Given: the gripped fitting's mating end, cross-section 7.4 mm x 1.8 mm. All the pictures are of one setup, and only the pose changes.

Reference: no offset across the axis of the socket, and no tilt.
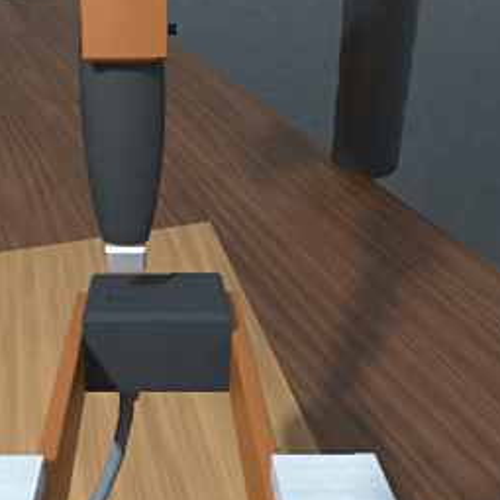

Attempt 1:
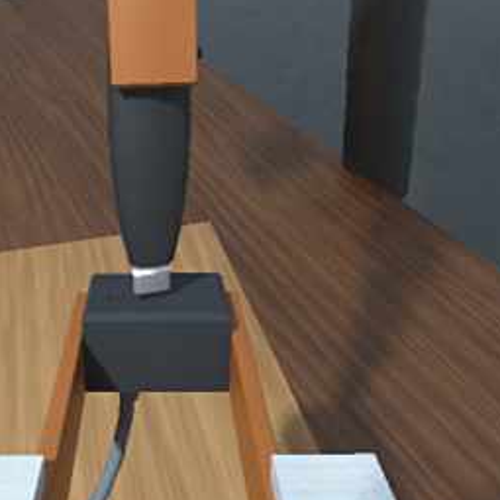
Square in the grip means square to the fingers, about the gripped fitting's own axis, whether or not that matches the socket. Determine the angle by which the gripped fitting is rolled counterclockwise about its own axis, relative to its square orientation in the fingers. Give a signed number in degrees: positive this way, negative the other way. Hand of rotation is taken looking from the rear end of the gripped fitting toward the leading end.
20

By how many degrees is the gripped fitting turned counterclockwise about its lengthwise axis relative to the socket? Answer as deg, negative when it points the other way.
19

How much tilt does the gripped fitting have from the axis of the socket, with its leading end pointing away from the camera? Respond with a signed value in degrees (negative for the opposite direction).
2

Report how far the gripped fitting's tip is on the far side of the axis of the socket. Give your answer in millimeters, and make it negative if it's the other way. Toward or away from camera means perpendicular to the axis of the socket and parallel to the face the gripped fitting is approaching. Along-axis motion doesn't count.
-0.6

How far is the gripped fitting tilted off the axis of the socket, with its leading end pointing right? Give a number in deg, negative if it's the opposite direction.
0

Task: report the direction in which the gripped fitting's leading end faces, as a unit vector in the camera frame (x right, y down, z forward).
[0.01, 0.92, 0.38]

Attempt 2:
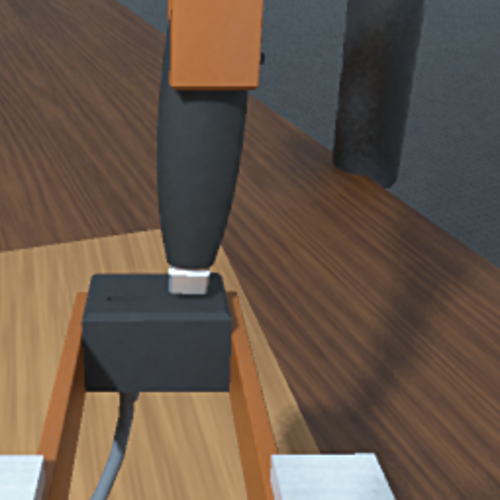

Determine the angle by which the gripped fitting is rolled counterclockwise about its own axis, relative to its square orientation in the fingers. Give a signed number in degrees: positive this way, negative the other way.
0

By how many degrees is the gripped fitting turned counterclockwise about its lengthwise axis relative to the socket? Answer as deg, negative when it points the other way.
1

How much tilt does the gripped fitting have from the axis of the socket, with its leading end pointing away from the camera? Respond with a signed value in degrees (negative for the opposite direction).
5

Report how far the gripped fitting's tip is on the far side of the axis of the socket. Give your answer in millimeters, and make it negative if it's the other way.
-1.9

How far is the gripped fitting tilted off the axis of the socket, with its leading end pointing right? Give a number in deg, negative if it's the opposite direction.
-3

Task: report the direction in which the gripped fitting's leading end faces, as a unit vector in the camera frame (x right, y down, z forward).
[-0.05, 0.91, 0.42]

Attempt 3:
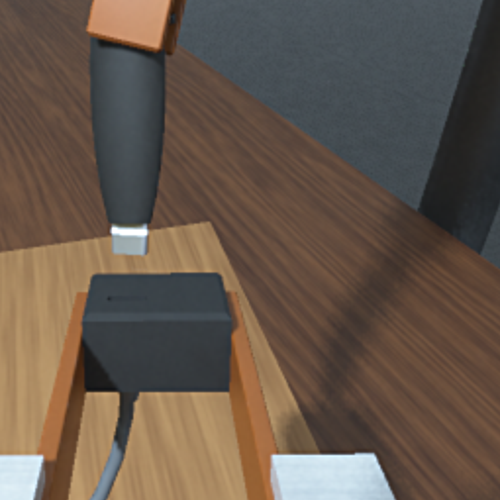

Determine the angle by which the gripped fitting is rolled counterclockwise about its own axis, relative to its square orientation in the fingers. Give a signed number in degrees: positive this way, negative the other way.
-10

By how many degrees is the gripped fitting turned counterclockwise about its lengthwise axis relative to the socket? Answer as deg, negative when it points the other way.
-21

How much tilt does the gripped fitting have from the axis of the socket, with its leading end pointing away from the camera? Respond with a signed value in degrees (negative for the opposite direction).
-10

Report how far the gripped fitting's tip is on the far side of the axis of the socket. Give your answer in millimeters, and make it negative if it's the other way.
4.6

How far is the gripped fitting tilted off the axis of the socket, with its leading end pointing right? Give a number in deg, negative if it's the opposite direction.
0

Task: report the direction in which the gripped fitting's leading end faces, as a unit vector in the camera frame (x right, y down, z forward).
[0.01, 0.98, 0.17]

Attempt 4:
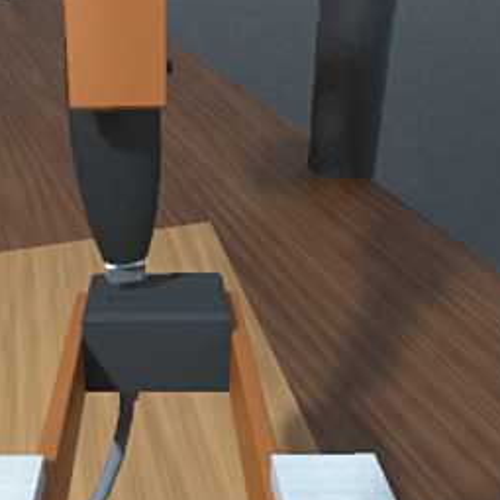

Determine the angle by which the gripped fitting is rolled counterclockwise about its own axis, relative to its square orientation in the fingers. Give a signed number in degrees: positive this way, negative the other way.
5

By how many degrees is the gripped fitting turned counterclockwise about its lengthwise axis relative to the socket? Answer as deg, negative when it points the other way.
8

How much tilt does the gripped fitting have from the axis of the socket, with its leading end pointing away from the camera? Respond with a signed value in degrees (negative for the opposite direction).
20

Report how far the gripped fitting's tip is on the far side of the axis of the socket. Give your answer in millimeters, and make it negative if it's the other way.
1.7

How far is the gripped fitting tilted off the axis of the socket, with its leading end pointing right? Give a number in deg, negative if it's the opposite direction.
2

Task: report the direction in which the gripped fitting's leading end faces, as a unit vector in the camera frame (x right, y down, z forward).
[0.03, 0.76, 0.65]

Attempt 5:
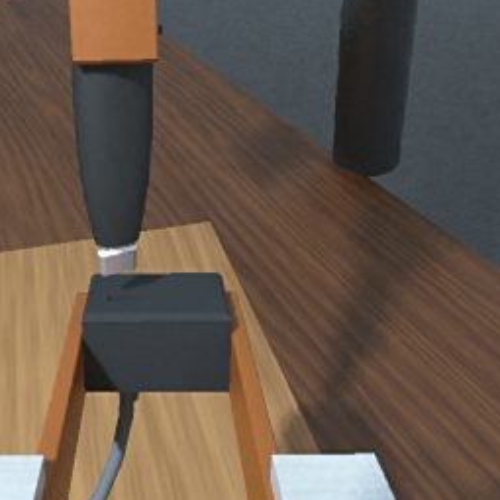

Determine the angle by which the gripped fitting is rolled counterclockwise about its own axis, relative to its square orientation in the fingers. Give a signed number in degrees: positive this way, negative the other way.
29

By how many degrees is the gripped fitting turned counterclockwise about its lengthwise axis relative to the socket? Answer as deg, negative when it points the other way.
29

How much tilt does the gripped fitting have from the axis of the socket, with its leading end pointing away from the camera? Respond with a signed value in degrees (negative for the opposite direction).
0

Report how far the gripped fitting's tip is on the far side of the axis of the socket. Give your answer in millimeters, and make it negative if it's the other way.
0.1

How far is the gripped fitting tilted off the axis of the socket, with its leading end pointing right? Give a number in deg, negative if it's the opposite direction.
0

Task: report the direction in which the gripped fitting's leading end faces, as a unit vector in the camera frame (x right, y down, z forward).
[0.01, 0.94, 0.35]

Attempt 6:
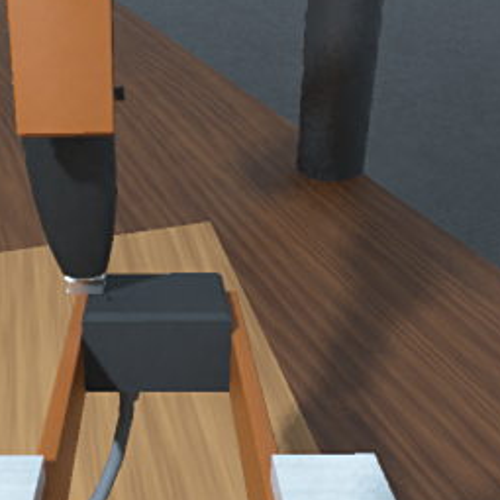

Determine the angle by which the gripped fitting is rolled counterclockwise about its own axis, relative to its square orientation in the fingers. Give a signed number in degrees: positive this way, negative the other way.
0

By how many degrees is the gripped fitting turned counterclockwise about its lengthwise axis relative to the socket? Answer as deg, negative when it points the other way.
3

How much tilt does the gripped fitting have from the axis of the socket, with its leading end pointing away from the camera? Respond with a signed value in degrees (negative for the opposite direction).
23

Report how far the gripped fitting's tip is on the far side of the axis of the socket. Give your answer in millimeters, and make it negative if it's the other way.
2.9

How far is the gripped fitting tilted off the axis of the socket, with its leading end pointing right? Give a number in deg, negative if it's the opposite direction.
2

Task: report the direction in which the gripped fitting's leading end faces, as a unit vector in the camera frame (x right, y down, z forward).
[0.02, 0.73, 0.68]

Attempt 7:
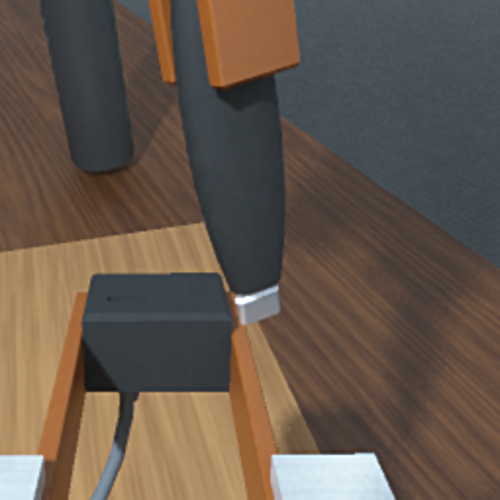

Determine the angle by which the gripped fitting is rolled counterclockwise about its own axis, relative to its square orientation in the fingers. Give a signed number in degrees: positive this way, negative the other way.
-11

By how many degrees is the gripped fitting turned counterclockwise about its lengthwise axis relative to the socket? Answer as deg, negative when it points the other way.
20

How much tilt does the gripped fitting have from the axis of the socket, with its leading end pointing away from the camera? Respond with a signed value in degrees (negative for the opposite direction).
3

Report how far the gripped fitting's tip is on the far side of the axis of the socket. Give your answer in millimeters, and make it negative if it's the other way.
-18.3

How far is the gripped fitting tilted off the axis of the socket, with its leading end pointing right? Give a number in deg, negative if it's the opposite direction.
10

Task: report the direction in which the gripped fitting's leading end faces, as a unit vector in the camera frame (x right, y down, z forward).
[0.19, 0.91, 0.38]
